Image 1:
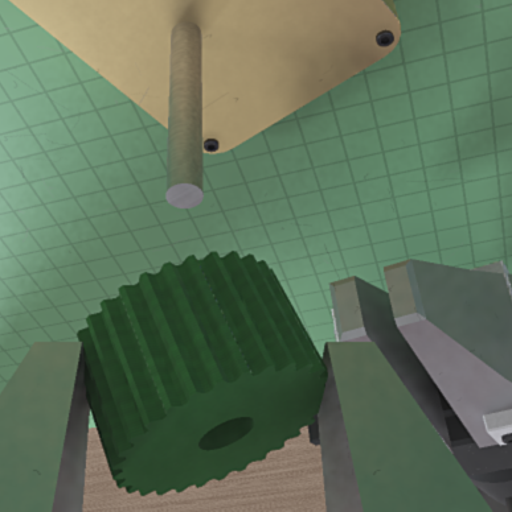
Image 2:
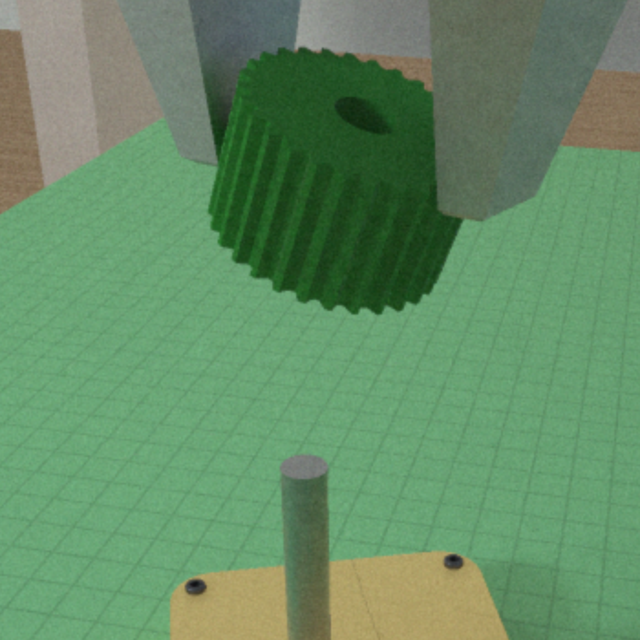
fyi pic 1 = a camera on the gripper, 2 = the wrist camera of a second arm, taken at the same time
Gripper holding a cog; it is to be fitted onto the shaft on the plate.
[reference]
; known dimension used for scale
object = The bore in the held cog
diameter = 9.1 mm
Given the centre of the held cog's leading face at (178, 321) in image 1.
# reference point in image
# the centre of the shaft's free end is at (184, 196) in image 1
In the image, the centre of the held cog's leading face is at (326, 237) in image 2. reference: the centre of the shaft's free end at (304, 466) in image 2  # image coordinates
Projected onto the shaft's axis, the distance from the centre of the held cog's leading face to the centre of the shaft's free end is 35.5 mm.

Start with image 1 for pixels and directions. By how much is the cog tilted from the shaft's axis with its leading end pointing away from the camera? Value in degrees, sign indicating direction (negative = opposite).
-2
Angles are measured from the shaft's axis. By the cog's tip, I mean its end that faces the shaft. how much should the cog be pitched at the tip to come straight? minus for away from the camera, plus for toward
-2°
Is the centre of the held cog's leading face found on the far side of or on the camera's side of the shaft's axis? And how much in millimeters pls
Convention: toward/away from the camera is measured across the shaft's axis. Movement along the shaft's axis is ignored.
Camera's side, 8.5 mm
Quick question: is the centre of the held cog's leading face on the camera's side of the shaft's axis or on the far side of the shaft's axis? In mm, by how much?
Camera's side, 8.5 mm
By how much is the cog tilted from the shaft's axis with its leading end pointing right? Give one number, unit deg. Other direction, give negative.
-21
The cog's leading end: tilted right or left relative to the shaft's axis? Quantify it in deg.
Left, 21 degrees
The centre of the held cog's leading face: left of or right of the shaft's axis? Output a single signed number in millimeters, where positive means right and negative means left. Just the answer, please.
-0.9
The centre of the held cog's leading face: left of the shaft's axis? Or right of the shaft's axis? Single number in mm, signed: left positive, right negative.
+0.9
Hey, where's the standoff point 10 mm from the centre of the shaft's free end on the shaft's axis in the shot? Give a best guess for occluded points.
(184, 234)
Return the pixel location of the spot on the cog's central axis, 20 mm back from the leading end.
(225, 431)
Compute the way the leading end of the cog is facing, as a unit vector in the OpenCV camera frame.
[-0.37, -0.69, 0.63]
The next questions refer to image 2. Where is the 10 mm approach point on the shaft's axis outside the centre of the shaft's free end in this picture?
(302, 411)
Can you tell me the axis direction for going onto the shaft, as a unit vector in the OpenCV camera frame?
[-0.03, 0.85, 0.52]
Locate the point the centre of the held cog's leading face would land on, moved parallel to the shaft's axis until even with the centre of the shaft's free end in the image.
(329, 442)
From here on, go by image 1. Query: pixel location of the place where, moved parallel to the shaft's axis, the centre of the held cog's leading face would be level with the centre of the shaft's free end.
(180, 167)
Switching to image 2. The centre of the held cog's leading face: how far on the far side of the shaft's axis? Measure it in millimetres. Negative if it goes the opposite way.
+7.4
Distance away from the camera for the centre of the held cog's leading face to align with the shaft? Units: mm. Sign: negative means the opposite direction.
-7.4
